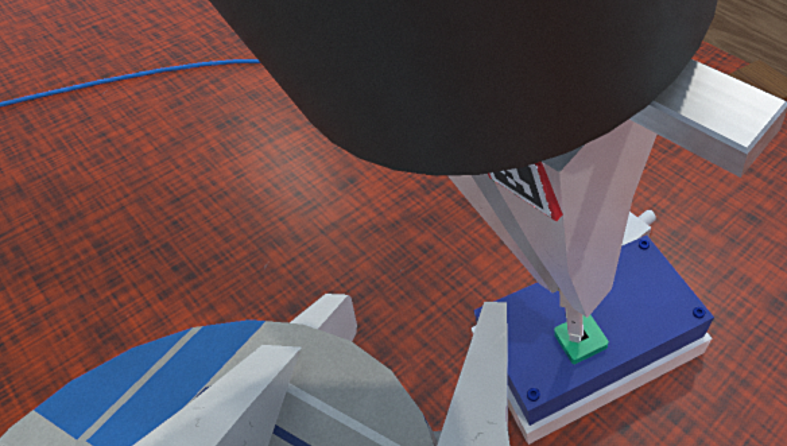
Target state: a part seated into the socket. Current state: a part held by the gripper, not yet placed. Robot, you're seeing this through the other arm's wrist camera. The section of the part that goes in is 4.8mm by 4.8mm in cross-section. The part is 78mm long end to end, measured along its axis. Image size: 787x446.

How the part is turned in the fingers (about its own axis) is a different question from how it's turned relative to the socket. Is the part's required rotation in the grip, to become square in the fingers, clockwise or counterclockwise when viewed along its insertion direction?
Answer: Clockwise
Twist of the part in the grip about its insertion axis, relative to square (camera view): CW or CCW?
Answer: CCW
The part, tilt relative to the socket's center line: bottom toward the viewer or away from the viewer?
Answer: Away
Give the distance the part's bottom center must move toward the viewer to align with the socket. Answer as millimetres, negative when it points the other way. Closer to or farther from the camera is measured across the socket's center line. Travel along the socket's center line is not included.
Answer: -2.2
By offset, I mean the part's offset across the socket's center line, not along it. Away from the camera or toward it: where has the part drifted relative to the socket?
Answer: Toward it
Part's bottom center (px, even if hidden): (576, 337)
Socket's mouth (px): (581, 335)
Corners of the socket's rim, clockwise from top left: (573, 333), (583, 329), (588, 337), (579, 342)
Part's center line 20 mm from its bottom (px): (574, 321)
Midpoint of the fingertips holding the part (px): (575, 287)
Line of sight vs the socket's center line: 29 degrees
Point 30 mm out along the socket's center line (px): (585, 300)
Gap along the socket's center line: 1.0 mm
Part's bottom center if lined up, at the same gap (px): (581, 334)
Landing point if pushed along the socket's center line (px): (575, 339)
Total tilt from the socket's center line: 9 degrees
